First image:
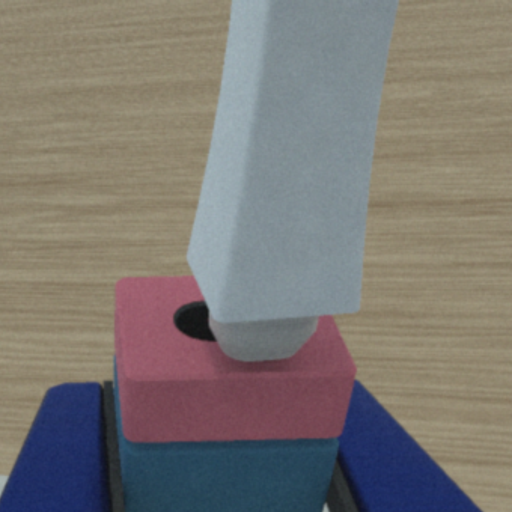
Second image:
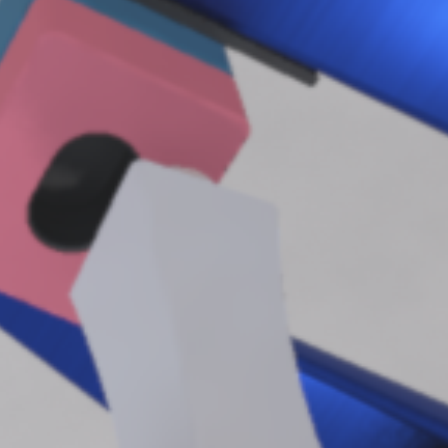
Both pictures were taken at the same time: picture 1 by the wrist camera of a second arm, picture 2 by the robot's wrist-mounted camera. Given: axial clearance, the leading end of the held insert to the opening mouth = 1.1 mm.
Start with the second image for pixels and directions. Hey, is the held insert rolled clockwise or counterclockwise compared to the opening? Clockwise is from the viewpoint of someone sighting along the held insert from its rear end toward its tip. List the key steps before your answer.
Across its tip, its midline runs from [134, 199] to [190, 218]
Matched to the opening, that would run from [136, 197] to [189, 220]
So it's rolled about 6° counterclockwise
Answer: Counterclockwise

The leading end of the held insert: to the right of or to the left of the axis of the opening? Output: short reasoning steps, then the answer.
Tip at [162, 209], opening at [84, 193]
Gap along the axis ≈ 1.1 mm
Pushed straight in, it lands at [161, 202]
Its miss has a component of 74.8 px right
Scale that way ≈ 12.56 px/mm
Offset = 74.8 / 12.56 = 6.0 mm
Answer: Right

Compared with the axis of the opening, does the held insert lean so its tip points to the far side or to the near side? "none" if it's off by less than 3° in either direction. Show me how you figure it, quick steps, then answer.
If it were straight, the held insert would be seen about 29° from end-on
It's seen about 29° from end-on
Its rear end leans 29 - 29 = 0°
Answer: none

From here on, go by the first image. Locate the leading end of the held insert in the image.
[259, 345]

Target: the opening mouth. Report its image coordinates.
[227, 319]

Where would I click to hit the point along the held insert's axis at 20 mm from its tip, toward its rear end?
[288, 150]

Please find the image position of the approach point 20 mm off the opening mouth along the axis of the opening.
[248, 135]

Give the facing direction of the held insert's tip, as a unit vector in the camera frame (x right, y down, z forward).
[0.01, 0.80, 0.61]

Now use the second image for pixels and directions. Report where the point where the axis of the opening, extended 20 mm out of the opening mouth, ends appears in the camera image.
[101, 325]

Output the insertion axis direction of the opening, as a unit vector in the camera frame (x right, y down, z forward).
[0.02, -0.57, 0.82]

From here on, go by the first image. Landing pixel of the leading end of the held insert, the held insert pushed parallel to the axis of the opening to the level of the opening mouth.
[258, 353]
